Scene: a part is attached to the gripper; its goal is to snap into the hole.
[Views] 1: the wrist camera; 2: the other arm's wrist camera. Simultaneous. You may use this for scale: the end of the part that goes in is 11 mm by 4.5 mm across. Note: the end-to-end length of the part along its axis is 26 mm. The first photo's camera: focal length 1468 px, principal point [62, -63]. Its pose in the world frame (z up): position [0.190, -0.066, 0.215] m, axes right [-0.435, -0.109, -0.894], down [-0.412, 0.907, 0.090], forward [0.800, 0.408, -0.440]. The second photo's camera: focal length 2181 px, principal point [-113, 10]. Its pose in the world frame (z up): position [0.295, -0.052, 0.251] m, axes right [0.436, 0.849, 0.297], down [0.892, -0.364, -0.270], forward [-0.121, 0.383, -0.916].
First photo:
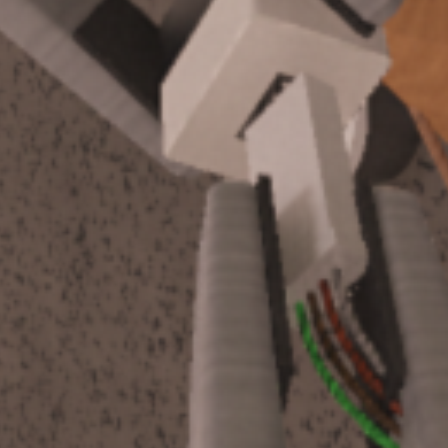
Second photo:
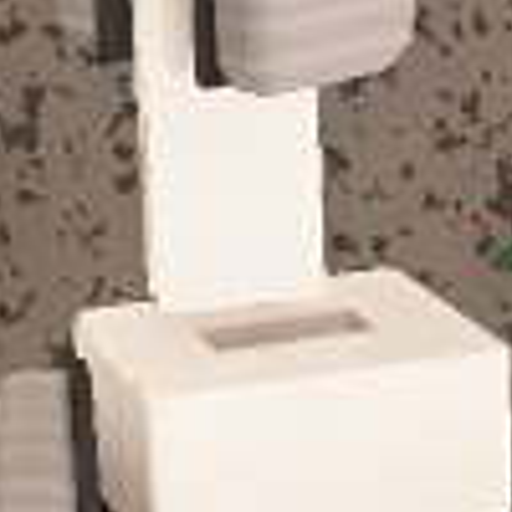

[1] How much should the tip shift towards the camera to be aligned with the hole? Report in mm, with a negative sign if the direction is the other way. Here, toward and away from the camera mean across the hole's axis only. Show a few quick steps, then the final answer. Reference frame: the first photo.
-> The first photo: tip at [289, 108], hole at [274, 111]
The second photo: tip at [235, 297], hole at [283, 329]
Let g be the gap along the axis, d the offset away from the first photo's camera, and s the offset to the right in the first photo
s ≈ 1.7 mm
In the first photo it looks -0.2 mm out along the axis: 0.69 g + 0.72 d = -0.2
In the second photo it looks 2.1 mm out along the axis: 0.94 g + 0.28 d + 0.21 s = 2.1
Solving: g = 2.7 mm, d = -2.9 mm
Answer: -2.9
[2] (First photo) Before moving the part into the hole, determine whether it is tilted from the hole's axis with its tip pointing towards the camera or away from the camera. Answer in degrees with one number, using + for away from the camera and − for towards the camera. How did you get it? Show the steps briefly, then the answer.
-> If it were straight, the part would be seen about 44° from end-on
It's seen about 43° from end-on
Its tail end leans 44 - 43 = 1° towards the camera, so its tip points away from the camera
Answer: +1
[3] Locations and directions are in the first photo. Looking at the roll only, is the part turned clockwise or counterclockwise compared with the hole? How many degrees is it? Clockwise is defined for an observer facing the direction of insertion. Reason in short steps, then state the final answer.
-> Across its tip, its midline runs from [273, 100] to [305, 116]
Matched to the hole, that would run from [271, 102] to [306, 113]
So it's rolled about 10° clockwise
Answer: clockwise, 10 degrees
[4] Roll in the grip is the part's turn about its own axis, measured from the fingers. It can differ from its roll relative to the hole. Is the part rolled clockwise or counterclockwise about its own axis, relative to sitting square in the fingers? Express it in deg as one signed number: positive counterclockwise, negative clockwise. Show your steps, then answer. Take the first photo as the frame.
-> Across its tip, its midline runs from [273, 100] to [305, 116]
Square in the fingers, that would run from [269, 107] to [308, 109]
So it's rolled about 29° clockwise
Answer: -29
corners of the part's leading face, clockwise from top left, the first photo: [302, 69], [334, 85], [276, 145], [244, 130]
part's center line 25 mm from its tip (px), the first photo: [315, 278]
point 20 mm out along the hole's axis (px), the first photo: [292, 241]
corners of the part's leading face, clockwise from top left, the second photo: [148, 293], [310, 279], [325, 301], [158, 315]
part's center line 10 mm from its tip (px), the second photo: [228, 152]
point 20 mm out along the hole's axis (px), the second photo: [273, 39]
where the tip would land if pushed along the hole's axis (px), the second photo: [237, 336]
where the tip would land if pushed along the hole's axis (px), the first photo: [286, 91]
